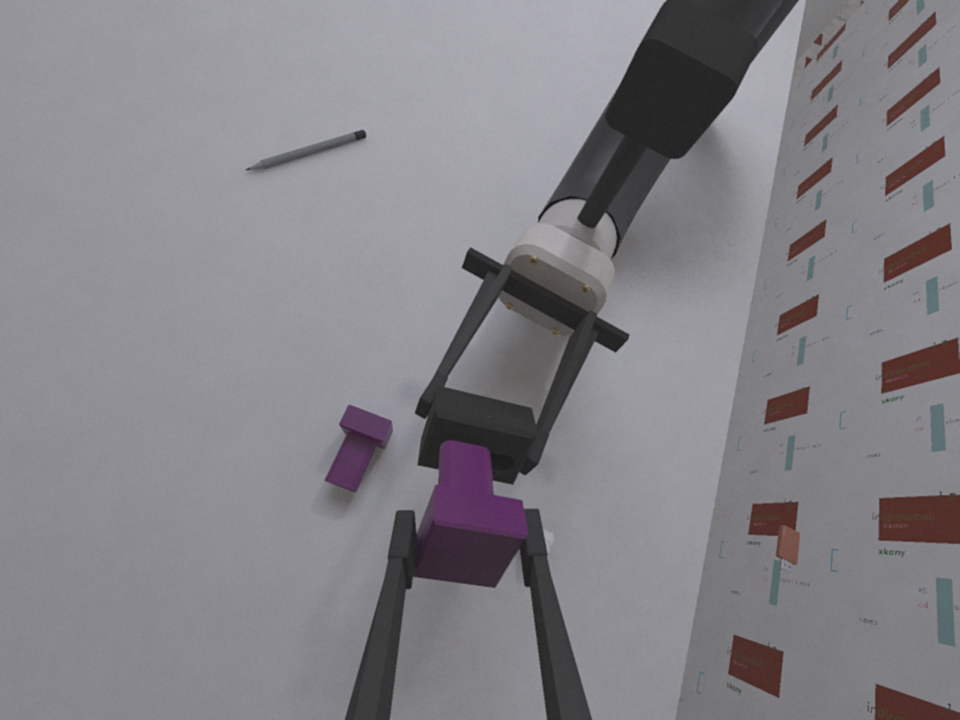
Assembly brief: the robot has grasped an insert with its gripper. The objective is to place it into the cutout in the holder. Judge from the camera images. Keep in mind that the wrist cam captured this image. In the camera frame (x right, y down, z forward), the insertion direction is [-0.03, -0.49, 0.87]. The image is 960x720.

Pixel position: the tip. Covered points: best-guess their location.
[465, 450]
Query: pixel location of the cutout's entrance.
[490, 462]
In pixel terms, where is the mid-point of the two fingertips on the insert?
[468, 525]
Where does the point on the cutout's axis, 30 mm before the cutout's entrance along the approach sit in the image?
[494, 519]
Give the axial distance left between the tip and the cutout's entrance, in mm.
6.2
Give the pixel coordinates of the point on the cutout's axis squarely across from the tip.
[491, 472]
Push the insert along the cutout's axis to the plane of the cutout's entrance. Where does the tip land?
[465, 440]
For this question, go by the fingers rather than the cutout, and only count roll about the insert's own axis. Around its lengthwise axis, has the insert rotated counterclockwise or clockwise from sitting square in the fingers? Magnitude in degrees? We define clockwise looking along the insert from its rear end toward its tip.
17 deg clockwise
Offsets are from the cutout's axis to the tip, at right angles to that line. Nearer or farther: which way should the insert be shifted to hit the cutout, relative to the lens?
Farther
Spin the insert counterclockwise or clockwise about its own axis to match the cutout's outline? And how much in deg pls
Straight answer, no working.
0 deg
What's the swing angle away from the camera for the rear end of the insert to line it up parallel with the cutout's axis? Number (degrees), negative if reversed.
-3
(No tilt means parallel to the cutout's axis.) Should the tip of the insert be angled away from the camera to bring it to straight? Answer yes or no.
yes
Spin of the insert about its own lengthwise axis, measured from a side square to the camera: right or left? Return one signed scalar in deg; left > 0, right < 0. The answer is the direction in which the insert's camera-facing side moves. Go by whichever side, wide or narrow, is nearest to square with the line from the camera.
-18
